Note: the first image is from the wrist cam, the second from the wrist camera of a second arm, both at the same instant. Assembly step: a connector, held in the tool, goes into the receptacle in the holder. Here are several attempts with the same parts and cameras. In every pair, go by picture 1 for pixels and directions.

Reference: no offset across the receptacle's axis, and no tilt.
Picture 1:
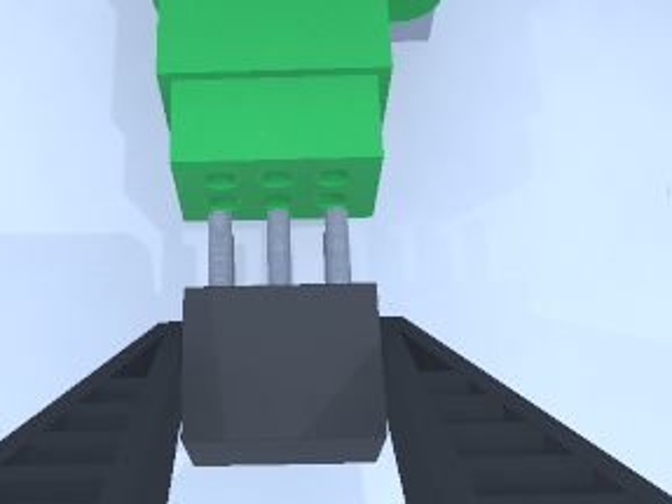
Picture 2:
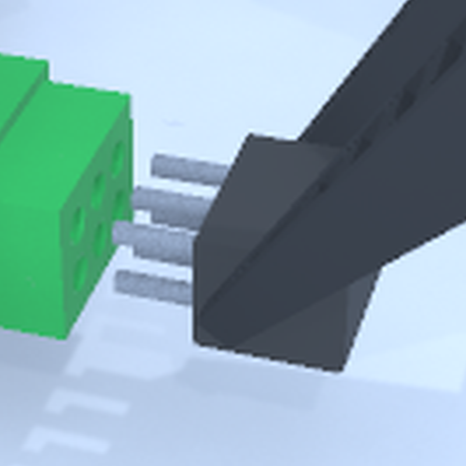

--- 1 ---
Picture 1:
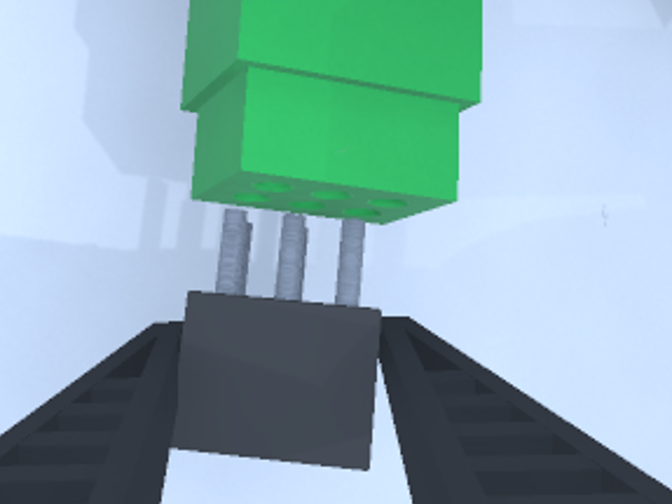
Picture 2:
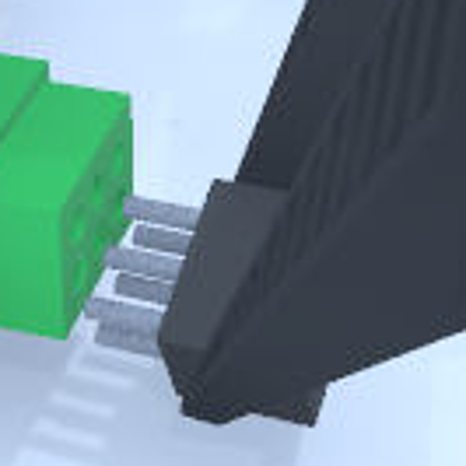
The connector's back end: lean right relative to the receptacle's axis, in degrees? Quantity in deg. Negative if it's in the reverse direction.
-2
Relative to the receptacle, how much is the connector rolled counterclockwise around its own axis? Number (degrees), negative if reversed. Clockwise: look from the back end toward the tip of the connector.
+25
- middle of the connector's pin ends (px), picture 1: (296, 222)
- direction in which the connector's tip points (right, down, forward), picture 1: [0.11, -0.96, 0.27]
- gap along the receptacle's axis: 1 mm
